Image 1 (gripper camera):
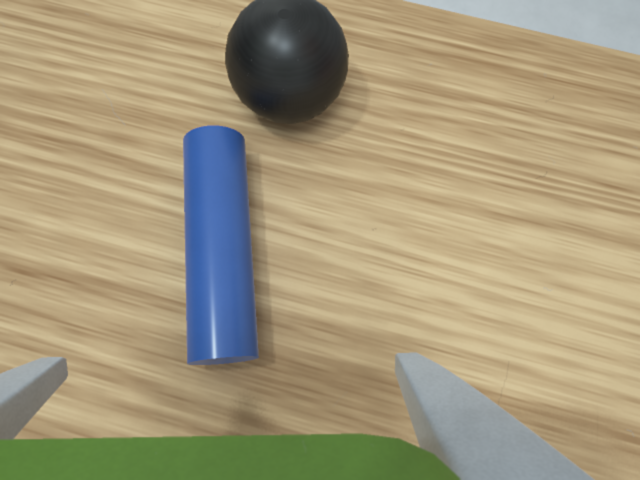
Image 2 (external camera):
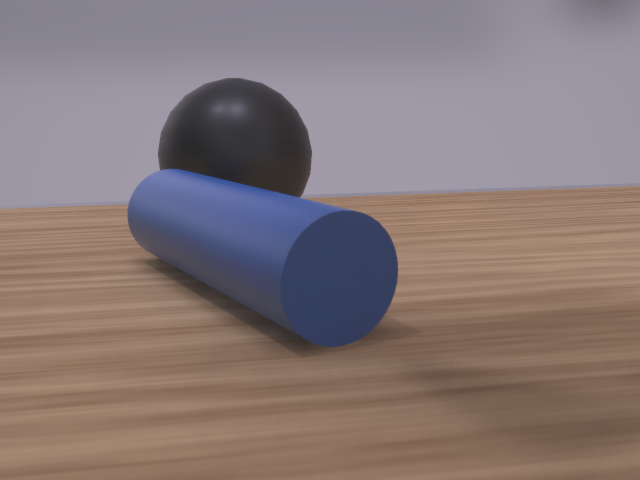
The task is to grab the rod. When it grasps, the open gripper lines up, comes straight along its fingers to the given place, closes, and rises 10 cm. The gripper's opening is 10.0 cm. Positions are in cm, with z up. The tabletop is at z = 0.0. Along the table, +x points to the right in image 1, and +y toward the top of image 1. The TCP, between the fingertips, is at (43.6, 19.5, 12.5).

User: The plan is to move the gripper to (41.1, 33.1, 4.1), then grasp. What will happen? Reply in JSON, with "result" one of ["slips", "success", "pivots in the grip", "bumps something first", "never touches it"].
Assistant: {"result": "never touches it"}

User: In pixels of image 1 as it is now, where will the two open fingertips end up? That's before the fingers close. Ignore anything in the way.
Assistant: (132, 123) and (312, 123)

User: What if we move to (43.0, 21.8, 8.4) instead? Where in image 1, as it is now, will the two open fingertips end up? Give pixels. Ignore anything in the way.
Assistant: (109, 315) and (360, 312)

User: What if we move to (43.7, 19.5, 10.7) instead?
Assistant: (95, 370) and (388, 366)

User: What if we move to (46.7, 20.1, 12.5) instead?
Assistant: (169, 348) and (489, 344)

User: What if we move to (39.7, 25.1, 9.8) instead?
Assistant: (23, 223) and (278, 222)
